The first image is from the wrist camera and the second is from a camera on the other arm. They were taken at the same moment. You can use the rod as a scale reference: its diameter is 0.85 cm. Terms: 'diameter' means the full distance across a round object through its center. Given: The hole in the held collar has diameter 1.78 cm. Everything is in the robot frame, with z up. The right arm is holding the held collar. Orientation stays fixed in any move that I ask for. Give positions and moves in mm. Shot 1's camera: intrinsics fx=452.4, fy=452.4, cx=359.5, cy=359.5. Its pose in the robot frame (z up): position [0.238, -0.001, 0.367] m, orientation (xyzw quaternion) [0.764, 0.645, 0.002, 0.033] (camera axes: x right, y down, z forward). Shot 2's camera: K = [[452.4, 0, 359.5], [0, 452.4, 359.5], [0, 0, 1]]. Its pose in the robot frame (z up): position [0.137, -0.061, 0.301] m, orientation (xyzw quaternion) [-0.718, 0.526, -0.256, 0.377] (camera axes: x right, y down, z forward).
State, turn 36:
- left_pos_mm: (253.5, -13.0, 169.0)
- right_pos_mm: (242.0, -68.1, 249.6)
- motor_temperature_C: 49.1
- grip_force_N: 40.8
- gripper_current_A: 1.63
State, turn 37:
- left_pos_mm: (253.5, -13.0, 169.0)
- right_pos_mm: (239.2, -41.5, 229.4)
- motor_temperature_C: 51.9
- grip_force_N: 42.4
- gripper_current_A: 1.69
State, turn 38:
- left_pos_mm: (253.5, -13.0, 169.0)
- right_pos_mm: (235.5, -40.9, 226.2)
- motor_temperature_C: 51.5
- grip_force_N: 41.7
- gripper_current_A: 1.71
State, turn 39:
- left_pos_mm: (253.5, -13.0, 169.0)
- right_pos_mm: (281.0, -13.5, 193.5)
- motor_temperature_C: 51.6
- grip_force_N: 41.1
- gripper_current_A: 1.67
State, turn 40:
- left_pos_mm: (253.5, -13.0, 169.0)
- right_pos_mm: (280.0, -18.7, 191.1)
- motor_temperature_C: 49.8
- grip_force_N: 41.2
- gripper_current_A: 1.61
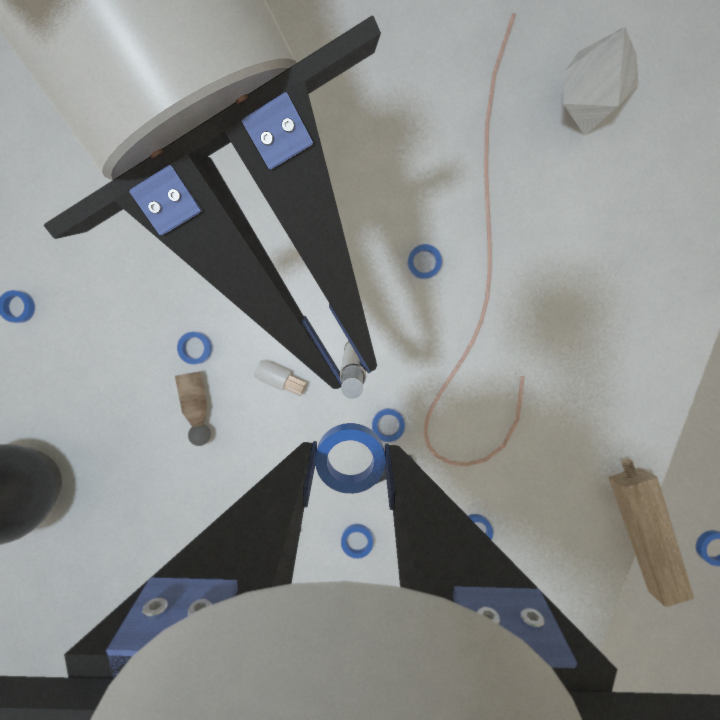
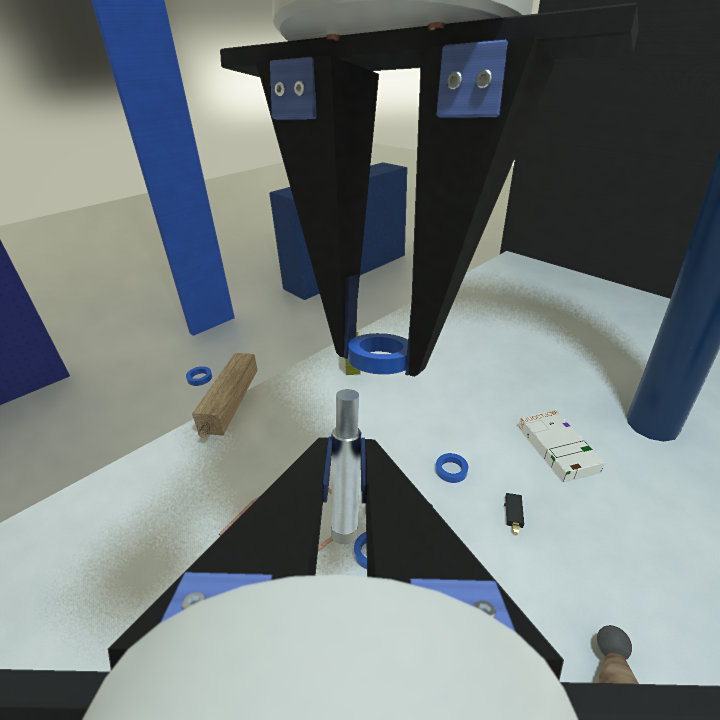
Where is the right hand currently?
(280.0, -18.7, 191.1)

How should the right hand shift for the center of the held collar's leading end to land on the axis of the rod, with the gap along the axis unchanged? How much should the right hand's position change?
(-24.9, 5.1, 5.0)

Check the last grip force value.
41.2 N
